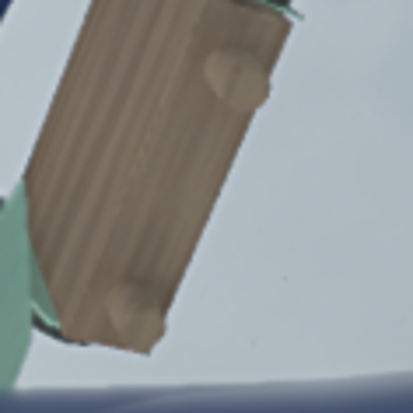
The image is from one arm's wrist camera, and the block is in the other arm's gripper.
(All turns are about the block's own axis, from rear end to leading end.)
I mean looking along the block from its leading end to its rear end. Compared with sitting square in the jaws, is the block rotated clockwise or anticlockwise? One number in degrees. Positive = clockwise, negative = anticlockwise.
-8
